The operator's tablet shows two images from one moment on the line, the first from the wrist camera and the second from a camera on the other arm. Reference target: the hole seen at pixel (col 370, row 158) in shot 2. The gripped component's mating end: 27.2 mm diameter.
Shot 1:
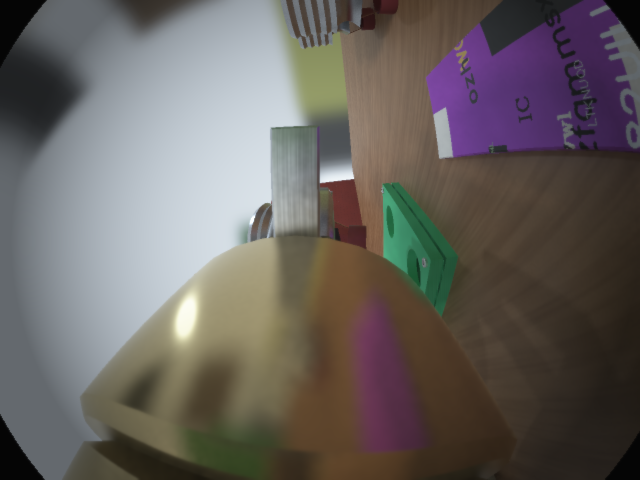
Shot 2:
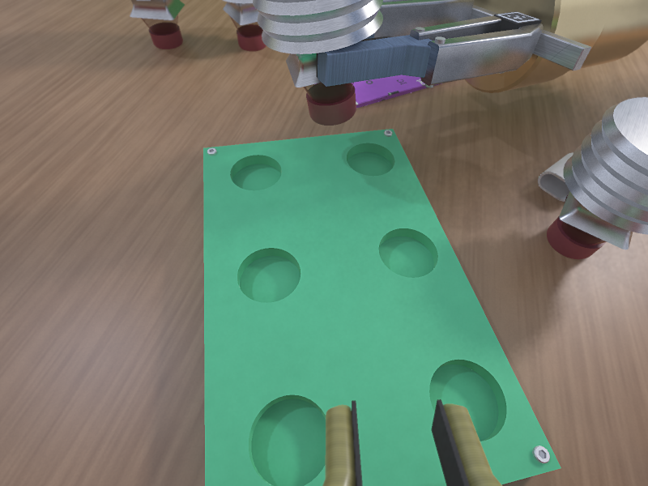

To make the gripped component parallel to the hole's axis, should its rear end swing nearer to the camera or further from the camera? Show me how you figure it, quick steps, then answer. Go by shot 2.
If it were straight, the gripped component would be seen about 56° from end-on
It's seen about 59° from end-on
Its rear end leans 59 - 56 = 3° further from the camera, so its tip points nearer to the camera
Answer: Nearer
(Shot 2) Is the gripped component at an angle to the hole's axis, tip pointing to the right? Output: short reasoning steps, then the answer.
Tip at (333,112)
50 mm back along its center line: (320,15)
If it were straight, that would be at (338,16)
The difference has a component of 18.7 px to the left
At about 2.16 px/mm, that's 18.7 / 2.16 = 8.7 mm
Its rear end leans asin(8.7 / 50) = 10° that way, so its tip points to the right
Answer: Yes
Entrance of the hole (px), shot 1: (413,271)
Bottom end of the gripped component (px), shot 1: (365,244)
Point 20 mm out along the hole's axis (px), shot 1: (384,275)
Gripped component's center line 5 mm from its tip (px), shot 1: (358,244)
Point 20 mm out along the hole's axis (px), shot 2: (375,132)
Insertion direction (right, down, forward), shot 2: [-0.04, 0.57, 0.82]
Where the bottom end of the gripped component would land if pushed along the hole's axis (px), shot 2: (330,152)
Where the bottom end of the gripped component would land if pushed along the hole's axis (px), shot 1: (404,240)
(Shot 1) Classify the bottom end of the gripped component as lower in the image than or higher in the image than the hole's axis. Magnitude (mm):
Higher, 22.6 mm
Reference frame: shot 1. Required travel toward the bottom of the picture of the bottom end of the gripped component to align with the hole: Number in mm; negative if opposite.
22.6
